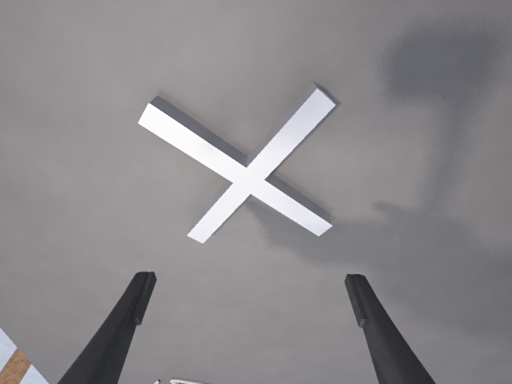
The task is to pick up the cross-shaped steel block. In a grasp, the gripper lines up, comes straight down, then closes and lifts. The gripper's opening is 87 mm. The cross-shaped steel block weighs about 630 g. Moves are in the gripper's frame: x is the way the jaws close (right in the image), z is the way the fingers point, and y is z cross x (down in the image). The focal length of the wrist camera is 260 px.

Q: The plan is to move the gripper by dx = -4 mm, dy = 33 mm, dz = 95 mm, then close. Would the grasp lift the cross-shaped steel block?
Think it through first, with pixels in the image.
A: Open fingertips: (194, 203) and (299, 204)
Their height above the table: 7 mm
Way in: a finger hits the cross-shaped steel block at (303, 209).
Answer: No.
